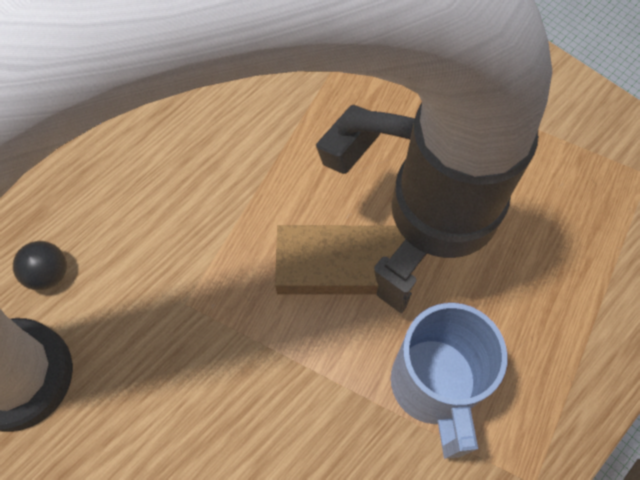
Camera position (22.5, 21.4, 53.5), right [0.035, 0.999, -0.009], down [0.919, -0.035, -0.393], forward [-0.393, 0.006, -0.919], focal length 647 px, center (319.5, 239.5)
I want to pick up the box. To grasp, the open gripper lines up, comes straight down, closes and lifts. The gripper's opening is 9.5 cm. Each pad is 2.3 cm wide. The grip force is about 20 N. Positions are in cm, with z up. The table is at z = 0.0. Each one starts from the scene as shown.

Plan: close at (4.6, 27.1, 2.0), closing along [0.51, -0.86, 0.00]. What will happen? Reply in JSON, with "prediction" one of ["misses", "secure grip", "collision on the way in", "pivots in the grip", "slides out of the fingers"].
{"prediction": "slides out of the fingers"}

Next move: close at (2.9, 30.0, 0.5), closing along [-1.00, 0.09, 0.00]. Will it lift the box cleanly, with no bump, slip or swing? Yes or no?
No

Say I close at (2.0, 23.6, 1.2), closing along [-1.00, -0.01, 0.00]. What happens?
It's held firmly, and lifts cleanly.
